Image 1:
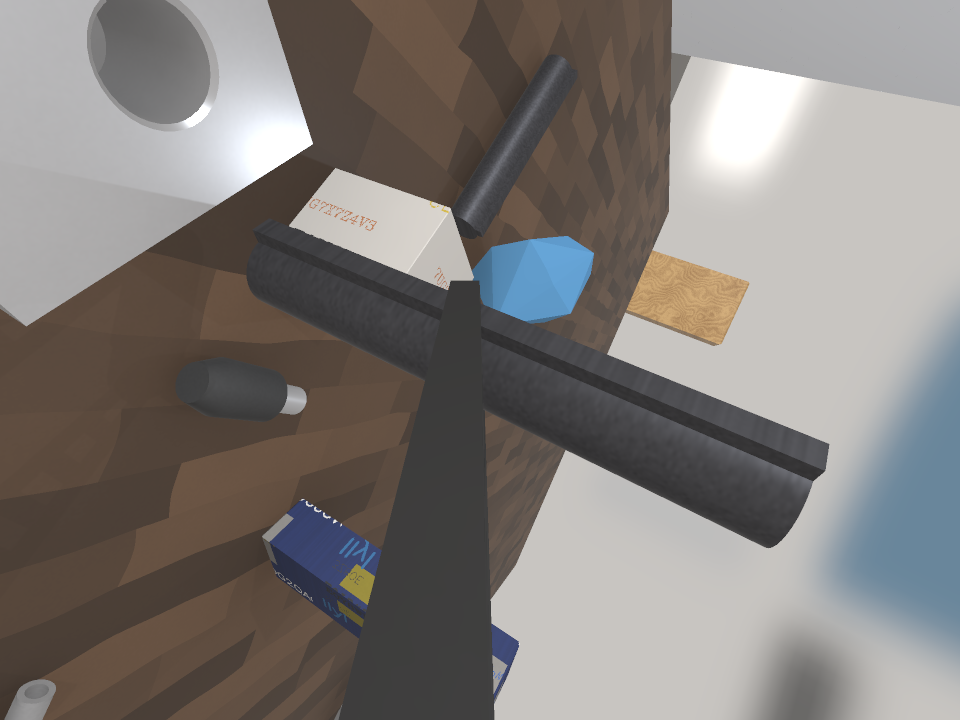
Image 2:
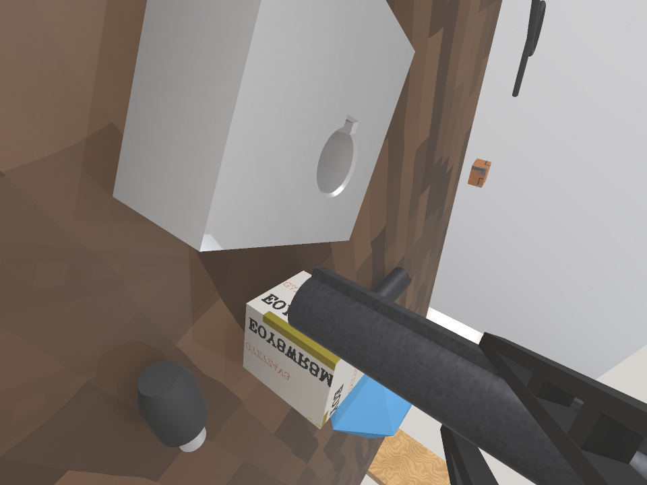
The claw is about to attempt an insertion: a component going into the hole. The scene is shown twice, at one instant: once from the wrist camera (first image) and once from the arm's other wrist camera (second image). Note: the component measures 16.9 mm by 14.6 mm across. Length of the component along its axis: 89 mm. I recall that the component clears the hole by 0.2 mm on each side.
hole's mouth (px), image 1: [160, 63]
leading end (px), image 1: [280, 267]
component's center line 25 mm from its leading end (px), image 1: [385, 314]
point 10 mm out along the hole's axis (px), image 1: [212, 79]
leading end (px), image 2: [306, 301]
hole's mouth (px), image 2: [338, 163]
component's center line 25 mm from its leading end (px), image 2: [395, 352]
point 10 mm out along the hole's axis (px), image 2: [376, 176]
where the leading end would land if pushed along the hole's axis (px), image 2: [298, 296]
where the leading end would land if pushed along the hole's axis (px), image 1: [270, 262]
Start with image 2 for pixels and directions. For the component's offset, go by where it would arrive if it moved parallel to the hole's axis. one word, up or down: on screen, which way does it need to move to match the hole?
up
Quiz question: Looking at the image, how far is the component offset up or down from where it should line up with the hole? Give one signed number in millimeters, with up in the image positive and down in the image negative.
-33.5 mm
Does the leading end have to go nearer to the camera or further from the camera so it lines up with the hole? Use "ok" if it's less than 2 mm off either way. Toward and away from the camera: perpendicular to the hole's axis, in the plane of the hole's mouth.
nearer
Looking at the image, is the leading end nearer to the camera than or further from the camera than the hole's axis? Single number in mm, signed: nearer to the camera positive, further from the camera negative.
-9.9
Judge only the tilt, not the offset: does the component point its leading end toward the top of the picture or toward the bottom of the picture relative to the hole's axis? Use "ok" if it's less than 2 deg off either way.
ok
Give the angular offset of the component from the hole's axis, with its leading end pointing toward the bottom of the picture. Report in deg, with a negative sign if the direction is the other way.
1
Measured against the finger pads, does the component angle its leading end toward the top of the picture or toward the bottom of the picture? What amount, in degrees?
0 deg
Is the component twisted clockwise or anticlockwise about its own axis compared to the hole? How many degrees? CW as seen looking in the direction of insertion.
clockwise, 1 deg
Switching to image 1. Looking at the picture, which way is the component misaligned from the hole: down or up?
Down
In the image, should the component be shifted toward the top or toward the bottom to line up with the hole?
Toward the top
